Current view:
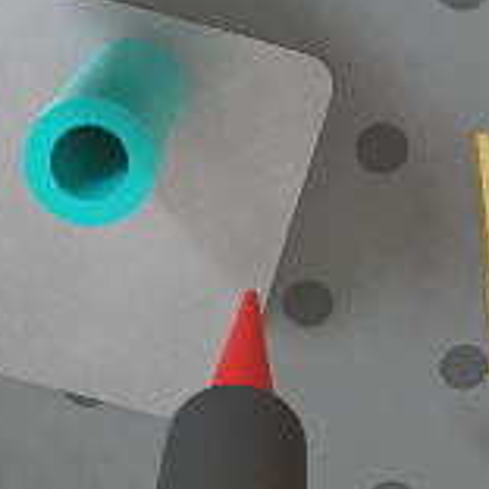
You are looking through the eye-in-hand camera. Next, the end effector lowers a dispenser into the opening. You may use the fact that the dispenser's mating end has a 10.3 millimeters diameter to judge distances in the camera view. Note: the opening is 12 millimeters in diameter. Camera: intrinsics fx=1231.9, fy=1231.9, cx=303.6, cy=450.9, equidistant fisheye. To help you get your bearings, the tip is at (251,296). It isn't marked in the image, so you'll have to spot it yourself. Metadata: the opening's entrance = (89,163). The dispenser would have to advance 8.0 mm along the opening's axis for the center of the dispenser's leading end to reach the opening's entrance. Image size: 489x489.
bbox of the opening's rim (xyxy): [50, 124, 128, 200]
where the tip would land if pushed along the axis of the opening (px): (253,276)
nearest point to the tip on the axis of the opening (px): (80,178)
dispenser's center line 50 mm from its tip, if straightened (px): (234,466)
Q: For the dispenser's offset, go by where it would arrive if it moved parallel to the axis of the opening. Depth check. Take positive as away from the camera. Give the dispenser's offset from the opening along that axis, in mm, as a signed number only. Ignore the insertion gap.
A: +10.0
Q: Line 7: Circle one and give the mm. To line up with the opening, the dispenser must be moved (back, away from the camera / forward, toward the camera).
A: Forward, toward the camera, 10.0 mm
